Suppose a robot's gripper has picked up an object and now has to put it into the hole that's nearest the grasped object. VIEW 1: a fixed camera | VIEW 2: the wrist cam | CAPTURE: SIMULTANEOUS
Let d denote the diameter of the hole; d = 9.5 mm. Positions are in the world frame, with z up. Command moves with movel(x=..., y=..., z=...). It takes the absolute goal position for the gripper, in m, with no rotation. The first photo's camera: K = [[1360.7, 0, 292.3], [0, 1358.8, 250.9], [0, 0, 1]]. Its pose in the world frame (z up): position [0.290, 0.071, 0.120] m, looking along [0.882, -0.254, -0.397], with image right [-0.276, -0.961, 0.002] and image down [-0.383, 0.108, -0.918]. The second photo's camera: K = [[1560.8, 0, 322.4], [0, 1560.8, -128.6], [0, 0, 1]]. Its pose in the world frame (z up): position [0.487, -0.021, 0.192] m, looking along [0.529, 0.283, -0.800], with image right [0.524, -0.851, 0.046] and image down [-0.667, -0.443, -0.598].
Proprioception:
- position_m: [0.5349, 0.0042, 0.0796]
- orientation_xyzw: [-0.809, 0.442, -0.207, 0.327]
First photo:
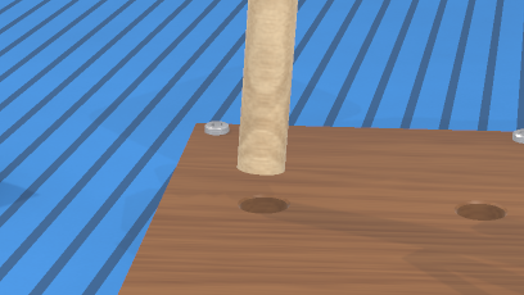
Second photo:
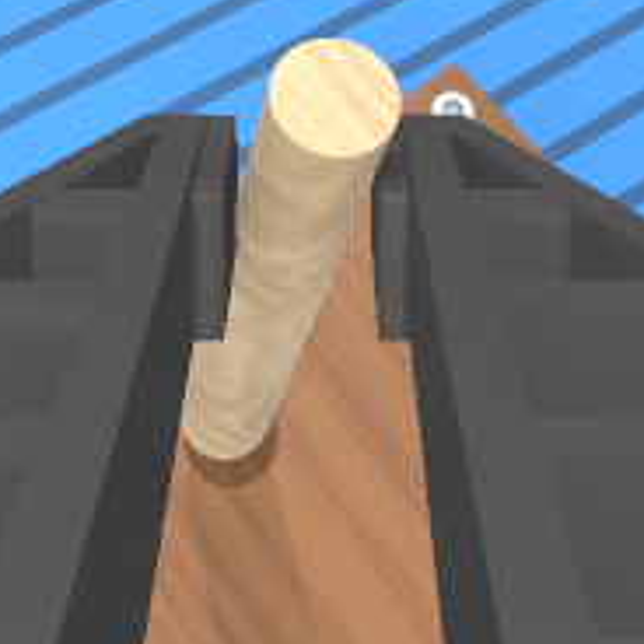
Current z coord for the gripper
0.0796

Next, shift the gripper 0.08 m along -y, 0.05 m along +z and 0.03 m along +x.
movel(x=0.5649, y=-0.0758, z=0.1296)

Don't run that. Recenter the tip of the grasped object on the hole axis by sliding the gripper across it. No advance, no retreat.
movel(x=0.5353, y=0.0036, z=0.0796)
